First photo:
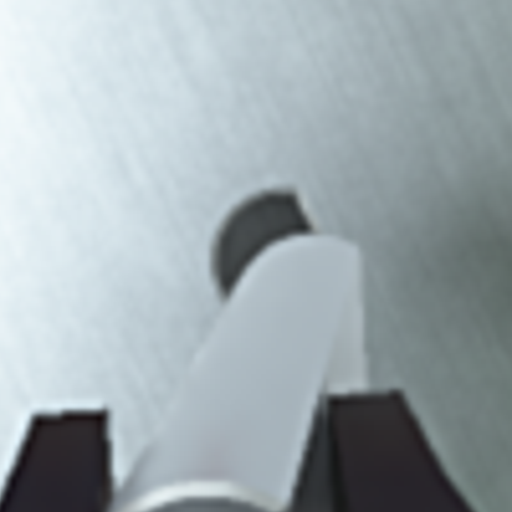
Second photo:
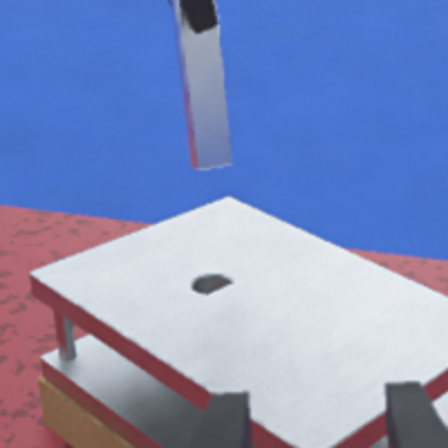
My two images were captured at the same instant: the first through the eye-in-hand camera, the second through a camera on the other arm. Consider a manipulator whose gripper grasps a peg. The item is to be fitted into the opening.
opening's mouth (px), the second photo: x=212, y=283
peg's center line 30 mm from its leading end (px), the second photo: x=198, y=47
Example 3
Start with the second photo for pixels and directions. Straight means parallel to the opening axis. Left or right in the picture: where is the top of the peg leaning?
Left
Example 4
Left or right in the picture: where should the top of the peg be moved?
Right
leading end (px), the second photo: x=212, y=164
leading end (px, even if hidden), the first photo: x=315, y=315
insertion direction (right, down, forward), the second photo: [-0.03, 0.90, 0.44]
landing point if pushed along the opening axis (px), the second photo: x=216, y=285
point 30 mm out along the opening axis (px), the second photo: x=208, y=182
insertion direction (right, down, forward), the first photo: [-0.03, -0.02, 1.00]
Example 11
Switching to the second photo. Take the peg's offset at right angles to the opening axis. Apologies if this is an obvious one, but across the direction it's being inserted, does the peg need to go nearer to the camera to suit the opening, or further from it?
further
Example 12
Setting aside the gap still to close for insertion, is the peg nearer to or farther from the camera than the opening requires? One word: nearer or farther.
nearer
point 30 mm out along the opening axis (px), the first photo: x=291, y=315
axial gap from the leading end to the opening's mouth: 36 mm
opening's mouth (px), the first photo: x=283, y=261
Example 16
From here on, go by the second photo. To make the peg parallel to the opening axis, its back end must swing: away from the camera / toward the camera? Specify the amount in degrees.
toward, 4.8 degrees
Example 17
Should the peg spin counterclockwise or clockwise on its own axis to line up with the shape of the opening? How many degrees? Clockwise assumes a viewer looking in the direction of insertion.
counterclockwise, 21.9 degrees
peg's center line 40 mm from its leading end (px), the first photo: x=257, y=489
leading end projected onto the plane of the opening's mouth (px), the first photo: x=301, y=251
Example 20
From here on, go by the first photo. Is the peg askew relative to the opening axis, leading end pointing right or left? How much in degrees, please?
right, 5.6 degrees
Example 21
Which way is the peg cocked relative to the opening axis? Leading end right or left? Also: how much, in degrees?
right, 5.6 degrees
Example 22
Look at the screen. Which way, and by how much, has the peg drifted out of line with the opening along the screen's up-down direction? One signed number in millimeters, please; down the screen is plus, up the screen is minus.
-1 mm
